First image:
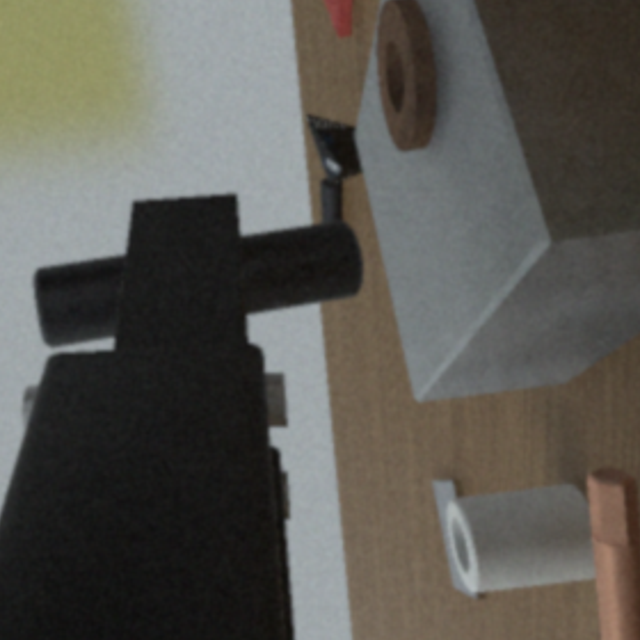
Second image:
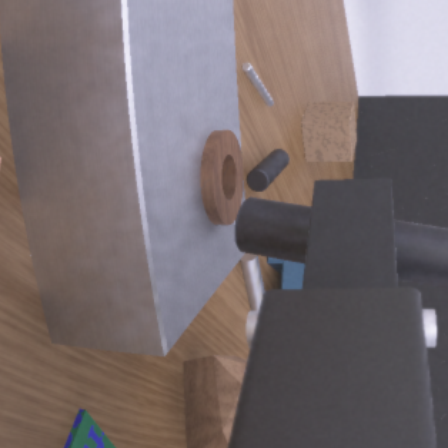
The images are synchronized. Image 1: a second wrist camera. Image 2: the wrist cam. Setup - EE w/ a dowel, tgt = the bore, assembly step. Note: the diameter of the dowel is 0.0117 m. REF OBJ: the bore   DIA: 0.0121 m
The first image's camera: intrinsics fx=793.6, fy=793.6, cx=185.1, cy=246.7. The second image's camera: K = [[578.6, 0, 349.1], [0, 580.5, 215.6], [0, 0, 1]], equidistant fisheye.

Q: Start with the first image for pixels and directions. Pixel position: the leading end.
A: (351, 257)
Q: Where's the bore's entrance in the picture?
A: (394, 76)
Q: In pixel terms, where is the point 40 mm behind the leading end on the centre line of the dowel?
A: (85, 301)
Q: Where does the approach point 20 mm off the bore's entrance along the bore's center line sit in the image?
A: (275, 94)
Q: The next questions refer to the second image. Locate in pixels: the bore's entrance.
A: (229, 177)
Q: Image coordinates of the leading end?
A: (243, 224)
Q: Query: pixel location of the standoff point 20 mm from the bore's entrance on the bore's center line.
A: (302, 176)
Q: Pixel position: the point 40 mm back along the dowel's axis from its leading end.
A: (433, 256)
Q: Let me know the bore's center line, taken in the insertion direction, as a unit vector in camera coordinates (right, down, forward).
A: [-0.99, -0.01, 0.12]
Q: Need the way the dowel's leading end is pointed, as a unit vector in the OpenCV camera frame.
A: [-0.98, -0.16, 0.16]
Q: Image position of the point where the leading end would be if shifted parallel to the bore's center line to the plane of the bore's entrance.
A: (184, 223)
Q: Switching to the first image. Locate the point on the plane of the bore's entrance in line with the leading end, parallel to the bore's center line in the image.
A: (442, 245)
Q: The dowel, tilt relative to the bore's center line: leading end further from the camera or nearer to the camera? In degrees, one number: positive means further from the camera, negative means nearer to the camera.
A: 9
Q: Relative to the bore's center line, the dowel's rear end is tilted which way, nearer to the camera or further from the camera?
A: Nearer
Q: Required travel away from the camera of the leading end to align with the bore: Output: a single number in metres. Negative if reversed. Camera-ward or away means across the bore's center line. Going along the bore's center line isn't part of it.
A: 0.017
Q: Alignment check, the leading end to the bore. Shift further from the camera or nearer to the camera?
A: Further
